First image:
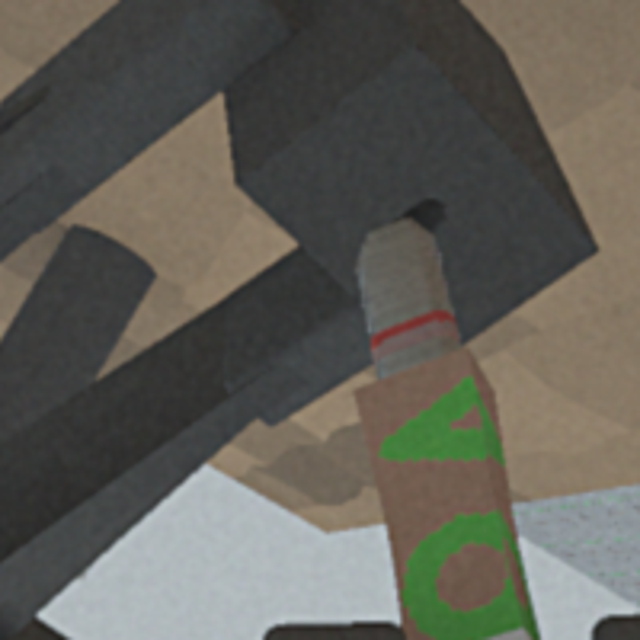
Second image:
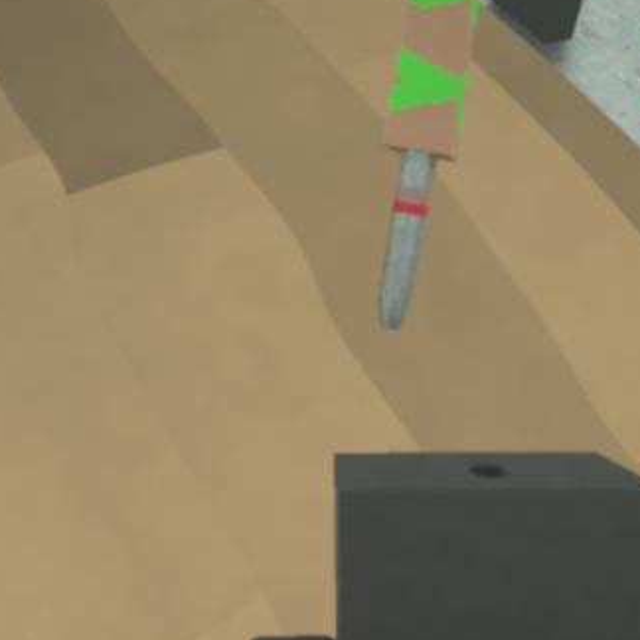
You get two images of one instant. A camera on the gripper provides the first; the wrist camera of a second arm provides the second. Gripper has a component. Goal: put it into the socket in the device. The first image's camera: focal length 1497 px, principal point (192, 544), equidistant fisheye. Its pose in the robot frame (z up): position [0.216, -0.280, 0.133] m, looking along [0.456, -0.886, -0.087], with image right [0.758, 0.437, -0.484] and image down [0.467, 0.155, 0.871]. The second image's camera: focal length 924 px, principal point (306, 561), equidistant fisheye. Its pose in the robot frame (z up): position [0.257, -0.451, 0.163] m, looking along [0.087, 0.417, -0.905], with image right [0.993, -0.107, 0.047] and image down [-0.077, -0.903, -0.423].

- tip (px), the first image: (391, 231)
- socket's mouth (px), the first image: (413, 226)
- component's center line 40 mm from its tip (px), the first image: (469, 623)
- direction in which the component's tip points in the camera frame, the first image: [-0.06, -0.83, 0.55]
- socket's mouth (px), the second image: (488, 470)
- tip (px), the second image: (390, 326)
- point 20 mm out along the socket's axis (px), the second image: (490, 277)
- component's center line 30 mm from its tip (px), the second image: (438, 43)
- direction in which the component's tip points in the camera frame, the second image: [-0.15, 0.91, 0.38]
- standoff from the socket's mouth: 14.9 mm
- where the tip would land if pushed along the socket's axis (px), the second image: (391, 467)
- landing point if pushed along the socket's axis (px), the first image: (368, 149)
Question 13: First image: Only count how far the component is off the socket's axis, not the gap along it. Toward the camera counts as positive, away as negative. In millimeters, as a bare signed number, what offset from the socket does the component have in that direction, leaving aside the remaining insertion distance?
10.0
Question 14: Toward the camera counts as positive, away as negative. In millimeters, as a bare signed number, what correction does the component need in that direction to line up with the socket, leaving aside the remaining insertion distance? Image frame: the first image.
-10.0
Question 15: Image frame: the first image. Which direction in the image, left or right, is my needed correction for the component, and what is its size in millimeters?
Right, 2.1 mm
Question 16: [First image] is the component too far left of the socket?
yes
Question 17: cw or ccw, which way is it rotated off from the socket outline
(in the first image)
cw
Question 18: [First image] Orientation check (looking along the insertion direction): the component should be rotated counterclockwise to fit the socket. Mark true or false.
True
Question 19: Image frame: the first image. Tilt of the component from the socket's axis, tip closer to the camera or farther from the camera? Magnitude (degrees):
closer, 11.7 deg
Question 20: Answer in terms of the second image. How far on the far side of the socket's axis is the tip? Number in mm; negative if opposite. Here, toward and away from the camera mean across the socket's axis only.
0.8
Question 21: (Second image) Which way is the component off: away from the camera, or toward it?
away
